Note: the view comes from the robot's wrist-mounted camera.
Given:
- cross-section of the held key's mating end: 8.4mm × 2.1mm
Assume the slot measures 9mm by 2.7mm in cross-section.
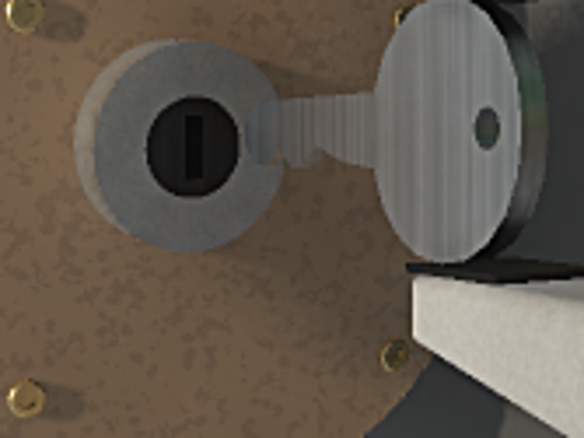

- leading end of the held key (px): (252, 135)
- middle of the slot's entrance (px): (193, 147)
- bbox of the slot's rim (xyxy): [184, 115, 203, 179]
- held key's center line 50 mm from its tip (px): (476, 129)
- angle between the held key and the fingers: 0°
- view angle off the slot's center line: 24°
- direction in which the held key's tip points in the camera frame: [-0.47, 0.00, 0.88]
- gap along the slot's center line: 12.9 mm
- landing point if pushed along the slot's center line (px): (212, 125)
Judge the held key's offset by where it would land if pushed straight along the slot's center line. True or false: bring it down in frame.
True
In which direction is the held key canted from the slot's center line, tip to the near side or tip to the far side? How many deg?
far side, 3°
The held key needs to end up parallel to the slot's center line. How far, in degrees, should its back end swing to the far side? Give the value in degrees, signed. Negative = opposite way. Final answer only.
3
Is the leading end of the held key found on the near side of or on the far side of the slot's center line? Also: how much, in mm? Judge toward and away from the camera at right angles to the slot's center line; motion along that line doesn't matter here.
far side, 1.9 mm
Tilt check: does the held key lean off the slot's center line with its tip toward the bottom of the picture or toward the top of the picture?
down
